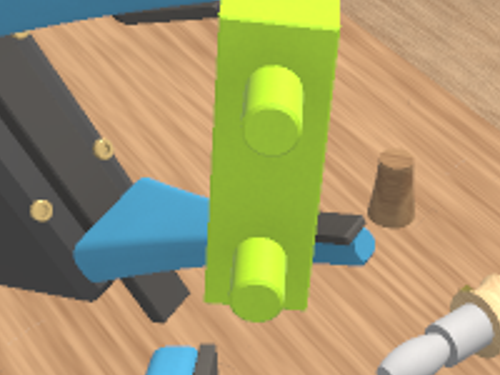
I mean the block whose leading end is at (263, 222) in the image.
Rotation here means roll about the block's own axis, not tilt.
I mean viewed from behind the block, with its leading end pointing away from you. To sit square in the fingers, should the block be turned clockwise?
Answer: Yes

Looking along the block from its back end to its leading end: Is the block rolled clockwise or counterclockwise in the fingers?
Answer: Counterclockwise

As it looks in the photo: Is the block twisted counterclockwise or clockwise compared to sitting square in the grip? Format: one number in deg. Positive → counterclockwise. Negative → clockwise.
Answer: -32

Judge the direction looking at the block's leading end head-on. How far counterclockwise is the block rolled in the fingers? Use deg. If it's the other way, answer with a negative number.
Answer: -32
